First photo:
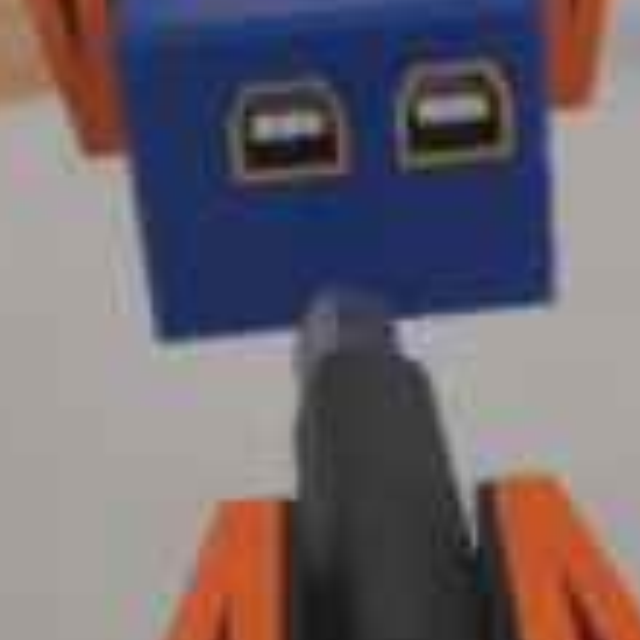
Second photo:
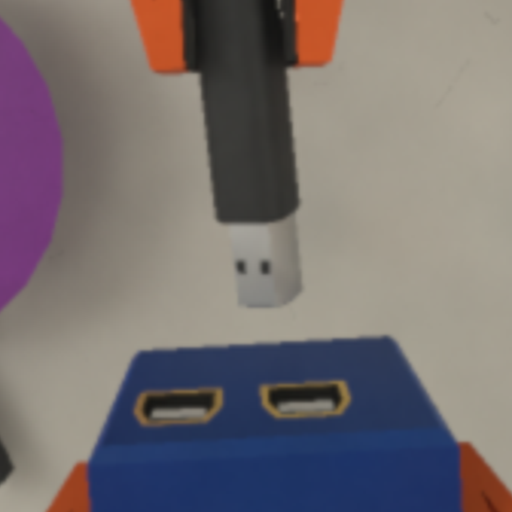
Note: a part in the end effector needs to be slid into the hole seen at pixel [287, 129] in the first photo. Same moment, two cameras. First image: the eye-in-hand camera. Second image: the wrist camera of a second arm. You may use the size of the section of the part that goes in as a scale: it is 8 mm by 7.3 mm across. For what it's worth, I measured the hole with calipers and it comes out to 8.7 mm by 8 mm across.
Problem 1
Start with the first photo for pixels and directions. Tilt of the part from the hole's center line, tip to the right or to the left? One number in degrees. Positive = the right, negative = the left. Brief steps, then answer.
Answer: Tip at [347, 325]
30 mm back along its center line: [388, 558]
If it were straight, that would be at [373, 576]
The difference has a component of 15.7 px to the right
At about 14.19 px/mm, that's 15.7 / 14.19 = 1.1 mm
Its rear end leans asin(1.1 / 30) = 2° that way, so its tip points to the left
=> -2
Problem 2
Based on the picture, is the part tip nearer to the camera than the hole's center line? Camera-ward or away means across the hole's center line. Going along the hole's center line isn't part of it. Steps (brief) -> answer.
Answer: The first photo: tip at [347, 325], hole at [287, 129]
The second photo: tip at [267, 299], hole at [305, 399]
Let g be the gap along the axis, d the offset away from the first photo's camera, and s the offset to the right in the first photo
s ≈ 4.0 mm
In the first photo it looks 17.7 mm out along the axis: 0.46 g + 0.89 d - 0.03 s = 17.7
In the second photo it looks 13.4 mm out along the axis: 0.92 g + 0.38 d - 0.01 s = 13.4
Solving: g = 8.1 mm, d = 15.9 mm
=> No
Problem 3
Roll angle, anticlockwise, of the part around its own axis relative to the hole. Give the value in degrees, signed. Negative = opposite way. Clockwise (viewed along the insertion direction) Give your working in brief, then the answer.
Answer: Across its tip, its midline runs from [305, 314] to [389, 335]
Matched to the hole, that would run from [303, 330] to [391, 319]
So it's rolled about 23° clockwise
=> -23
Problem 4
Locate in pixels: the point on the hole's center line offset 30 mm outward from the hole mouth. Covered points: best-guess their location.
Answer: [297, 323]
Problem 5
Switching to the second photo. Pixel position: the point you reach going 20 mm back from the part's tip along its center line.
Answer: [252, 157]
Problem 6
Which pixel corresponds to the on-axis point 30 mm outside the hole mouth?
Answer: [289, 148]
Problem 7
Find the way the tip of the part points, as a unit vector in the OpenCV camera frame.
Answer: [0.11, 0.99, 0.12]
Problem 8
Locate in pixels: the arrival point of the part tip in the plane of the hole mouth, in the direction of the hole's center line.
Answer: [271, 354]
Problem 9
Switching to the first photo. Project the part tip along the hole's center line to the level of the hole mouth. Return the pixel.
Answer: [342, 275]
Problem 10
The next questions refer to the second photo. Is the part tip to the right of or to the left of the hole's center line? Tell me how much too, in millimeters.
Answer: 4.0 mm left
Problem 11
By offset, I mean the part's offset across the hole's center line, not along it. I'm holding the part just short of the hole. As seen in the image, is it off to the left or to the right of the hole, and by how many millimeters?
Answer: To the left, 4.0 mm
